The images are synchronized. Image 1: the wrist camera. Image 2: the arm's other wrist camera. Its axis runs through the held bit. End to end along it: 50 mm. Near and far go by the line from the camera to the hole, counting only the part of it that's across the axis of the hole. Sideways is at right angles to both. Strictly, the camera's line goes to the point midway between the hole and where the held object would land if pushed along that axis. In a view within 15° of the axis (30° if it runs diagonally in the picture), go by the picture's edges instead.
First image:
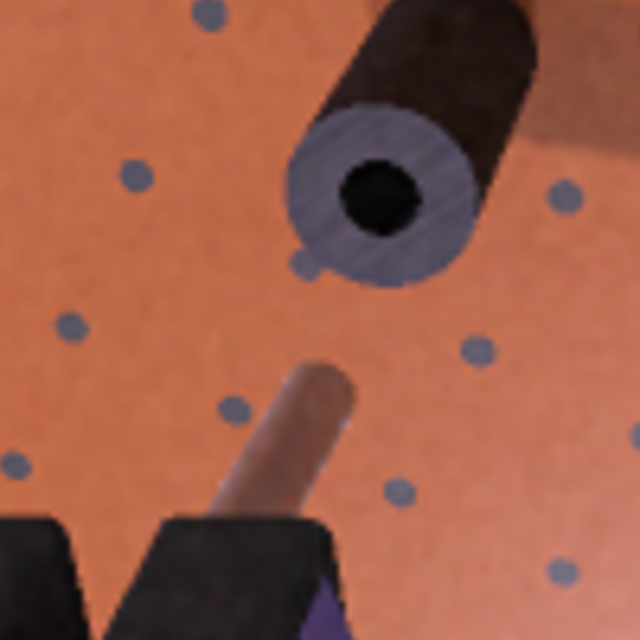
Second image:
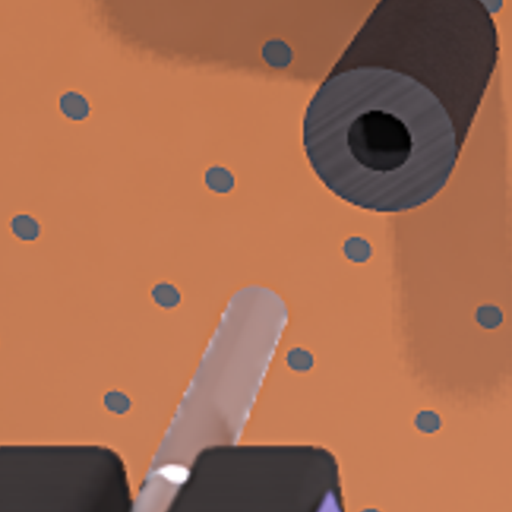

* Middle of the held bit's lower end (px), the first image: (322, 390)
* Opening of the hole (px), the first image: (380, 198)
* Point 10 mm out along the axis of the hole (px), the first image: (345, 266)
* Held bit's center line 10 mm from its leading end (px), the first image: (263, 494)
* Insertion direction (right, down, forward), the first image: [0.00, -0.50, 0.87]
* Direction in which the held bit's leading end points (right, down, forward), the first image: [0.06, -0.50, 0.86]
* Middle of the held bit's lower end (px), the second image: (259, 309)
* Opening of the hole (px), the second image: (379, 141)
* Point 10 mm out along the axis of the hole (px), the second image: (353, 189)
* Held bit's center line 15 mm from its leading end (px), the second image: (207, 427)
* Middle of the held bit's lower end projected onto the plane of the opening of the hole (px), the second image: (347, 157)
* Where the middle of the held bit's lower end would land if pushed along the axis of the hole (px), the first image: (421, 177)

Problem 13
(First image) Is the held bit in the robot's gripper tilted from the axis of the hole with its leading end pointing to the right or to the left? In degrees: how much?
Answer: Right, 3.1°

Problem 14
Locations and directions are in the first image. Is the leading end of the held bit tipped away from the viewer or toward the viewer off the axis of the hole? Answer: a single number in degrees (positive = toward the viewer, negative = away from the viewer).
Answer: 1.8

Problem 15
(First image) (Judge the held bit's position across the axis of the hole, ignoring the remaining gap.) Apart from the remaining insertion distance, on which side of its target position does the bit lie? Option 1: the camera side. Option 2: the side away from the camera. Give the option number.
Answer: 1

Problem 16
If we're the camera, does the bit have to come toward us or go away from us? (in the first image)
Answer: away from us

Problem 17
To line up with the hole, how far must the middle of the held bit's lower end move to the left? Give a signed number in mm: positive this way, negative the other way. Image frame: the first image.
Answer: 1.7

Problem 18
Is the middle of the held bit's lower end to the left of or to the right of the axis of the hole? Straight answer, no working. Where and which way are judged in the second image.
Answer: Left

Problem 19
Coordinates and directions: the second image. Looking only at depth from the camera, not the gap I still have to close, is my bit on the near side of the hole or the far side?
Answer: It's on the far side.

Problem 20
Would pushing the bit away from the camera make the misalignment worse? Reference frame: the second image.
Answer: Yes
